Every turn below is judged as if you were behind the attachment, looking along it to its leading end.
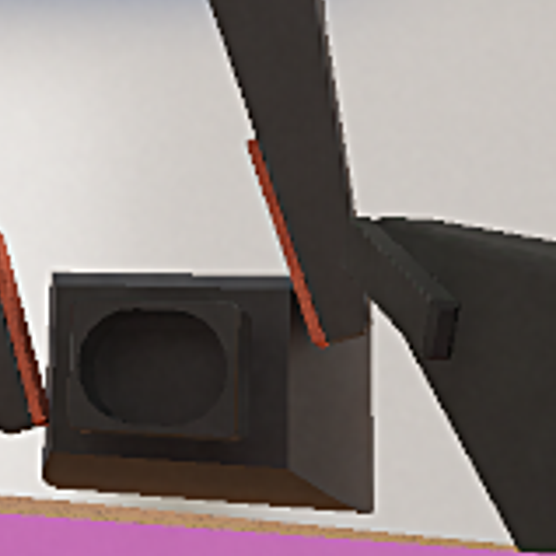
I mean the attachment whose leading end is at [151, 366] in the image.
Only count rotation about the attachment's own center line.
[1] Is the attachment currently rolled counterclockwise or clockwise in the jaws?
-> counterclockwise
